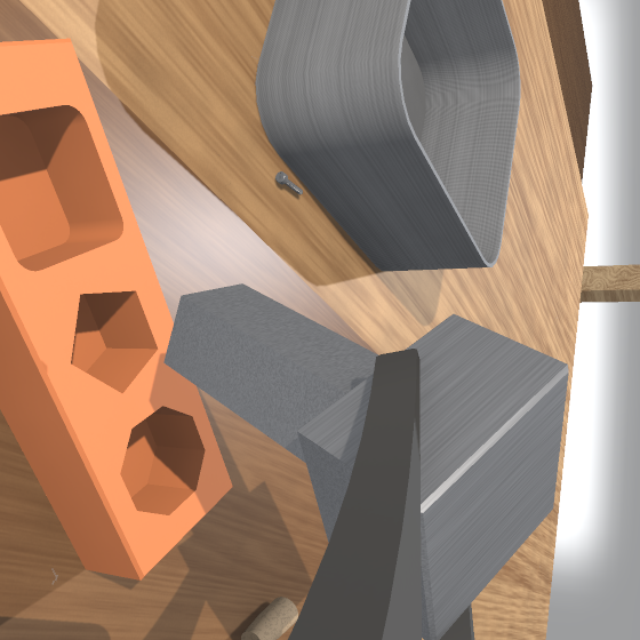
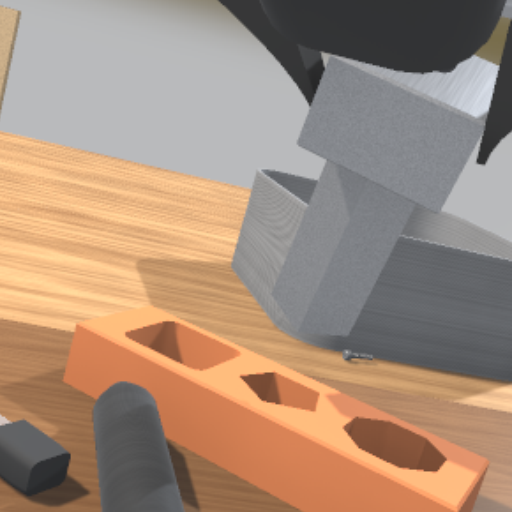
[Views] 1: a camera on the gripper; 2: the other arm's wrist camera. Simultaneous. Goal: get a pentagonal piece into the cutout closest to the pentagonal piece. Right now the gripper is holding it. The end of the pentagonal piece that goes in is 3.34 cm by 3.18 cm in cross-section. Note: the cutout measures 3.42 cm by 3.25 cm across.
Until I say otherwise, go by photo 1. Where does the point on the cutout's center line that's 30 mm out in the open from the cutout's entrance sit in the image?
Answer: (189, 339)
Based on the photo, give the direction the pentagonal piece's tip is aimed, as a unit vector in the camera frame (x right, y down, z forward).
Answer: [-0.75, -0.41, 0.52]
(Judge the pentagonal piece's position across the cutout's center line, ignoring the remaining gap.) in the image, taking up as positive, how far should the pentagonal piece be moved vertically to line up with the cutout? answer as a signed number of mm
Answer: -2.2 mm
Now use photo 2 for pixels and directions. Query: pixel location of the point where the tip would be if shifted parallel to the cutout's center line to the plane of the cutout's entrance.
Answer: (289, 387)
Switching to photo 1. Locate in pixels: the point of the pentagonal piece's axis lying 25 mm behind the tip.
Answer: (262, 363)
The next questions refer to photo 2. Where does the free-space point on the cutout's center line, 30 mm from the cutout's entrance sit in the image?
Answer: (303, 319)
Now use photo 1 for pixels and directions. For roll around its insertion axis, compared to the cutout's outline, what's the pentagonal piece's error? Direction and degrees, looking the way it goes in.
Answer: Counterclockwise 10°
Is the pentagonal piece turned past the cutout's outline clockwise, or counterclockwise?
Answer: counterclockwise
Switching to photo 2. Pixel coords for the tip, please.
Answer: (312, 309)
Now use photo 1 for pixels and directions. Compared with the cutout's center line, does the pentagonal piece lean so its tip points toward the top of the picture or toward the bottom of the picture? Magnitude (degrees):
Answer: 21 degrees up
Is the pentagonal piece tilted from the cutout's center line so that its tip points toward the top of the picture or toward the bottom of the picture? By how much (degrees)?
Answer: 21 degrees up
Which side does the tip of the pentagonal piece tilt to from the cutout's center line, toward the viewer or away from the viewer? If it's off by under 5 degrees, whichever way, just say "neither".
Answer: Away
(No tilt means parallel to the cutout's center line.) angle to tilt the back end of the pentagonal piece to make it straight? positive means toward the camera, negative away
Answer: -14°
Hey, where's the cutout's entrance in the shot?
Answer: (115, 338)
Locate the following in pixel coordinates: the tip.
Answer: (211, 331)
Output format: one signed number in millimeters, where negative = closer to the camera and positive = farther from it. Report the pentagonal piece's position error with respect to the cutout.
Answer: 5.9
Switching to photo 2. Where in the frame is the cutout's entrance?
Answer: (282, 390)
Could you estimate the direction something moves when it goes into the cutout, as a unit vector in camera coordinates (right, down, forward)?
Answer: [-0.25, 0.95, 0.20]
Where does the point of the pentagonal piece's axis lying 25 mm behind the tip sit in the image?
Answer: (334, 262)
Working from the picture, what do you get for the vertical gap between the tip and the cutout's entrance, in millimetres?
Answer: 33.4
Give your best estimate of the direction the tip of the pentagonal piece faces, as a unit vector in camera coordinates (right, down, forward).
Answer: [-0.25, 0.77, 0.59]
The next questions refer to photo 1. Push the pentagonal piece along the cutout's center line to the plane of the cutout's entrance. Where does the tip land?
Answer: (130, 331)
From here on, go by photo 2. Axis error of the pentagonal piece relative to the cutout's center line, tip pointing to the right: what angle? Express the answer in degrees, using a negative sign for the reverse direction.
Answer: -6
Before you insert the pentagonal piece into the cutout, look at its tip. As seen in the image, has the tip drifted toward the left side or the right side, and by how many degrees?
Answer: The left side, 6 degrees
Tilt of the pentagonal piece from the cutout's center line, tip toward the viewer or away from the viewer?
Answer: Away
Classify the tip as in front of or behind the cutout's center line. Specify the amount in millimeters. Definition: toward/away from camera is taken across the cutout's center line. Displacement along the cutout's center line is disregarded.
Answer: 5.8 mm behind
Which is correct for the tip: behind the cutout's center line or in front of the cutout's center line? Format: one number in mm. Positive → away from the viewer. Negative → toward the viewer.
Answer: 5.8
